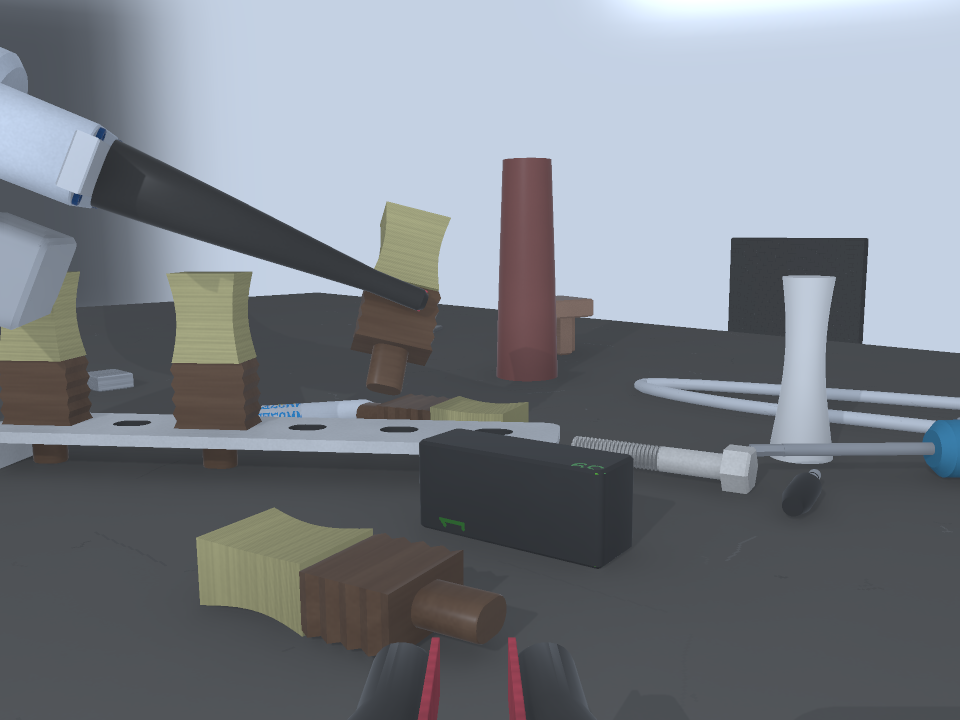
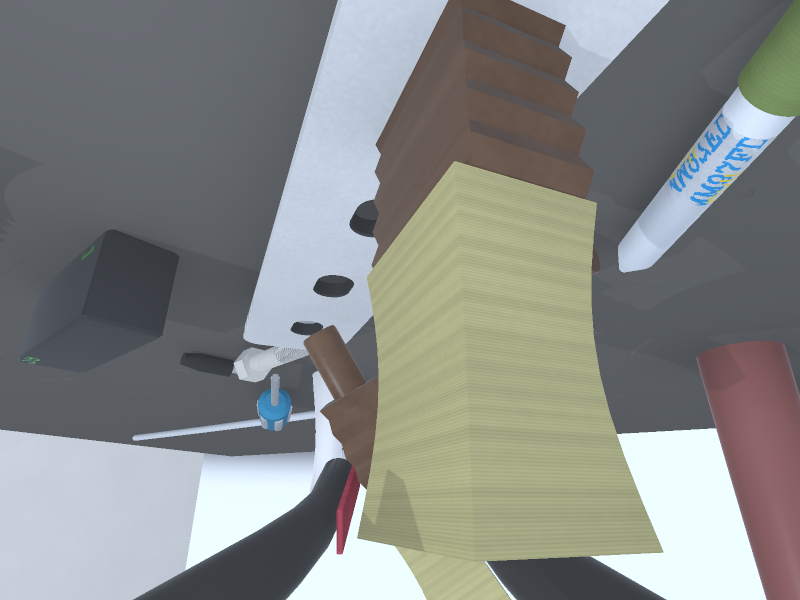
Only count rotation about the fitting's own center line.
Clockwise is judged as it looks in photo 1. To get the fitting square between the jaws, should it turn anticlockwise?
No
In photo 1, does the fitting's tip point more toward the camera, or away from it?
Toward
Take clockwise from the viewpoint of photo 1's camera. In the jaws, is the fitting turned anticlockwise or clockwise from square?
Anticlockwise
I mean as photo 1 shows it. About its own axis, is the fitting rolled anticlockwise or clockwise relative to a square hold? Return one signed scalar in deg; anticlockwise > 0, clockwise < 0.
7
